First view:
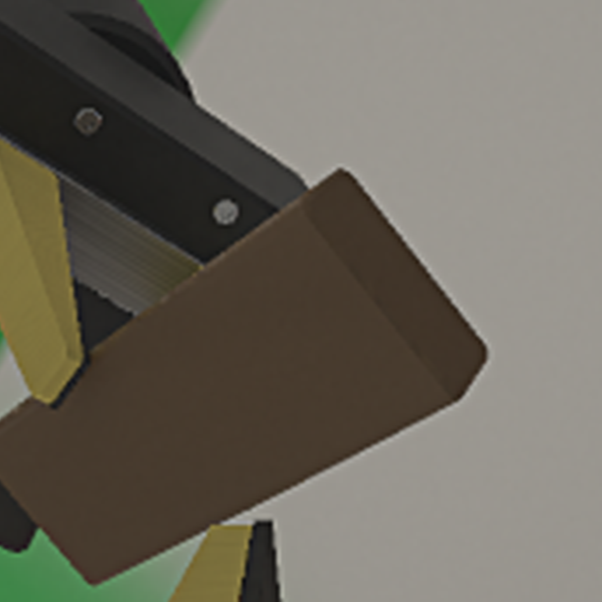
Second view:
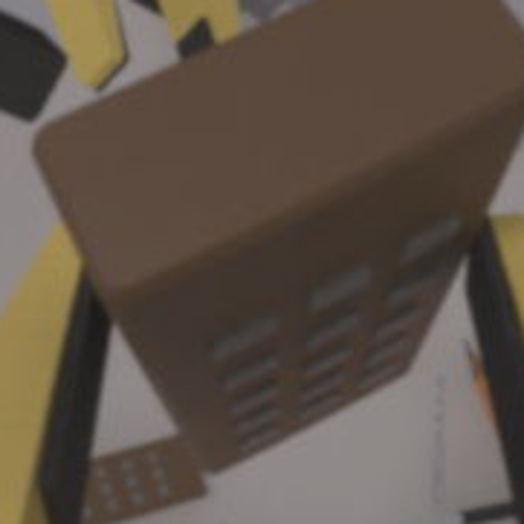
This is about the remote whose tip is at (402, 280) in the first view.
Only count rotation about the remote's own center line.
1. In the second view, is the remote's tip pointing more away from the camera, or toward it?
away
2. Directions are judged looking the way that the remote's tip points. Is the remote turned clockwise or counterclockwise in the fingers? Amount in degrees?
27° counterclockwise
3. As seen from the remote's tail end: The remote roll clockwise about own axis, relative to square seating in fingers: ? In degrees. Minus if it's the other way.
-27
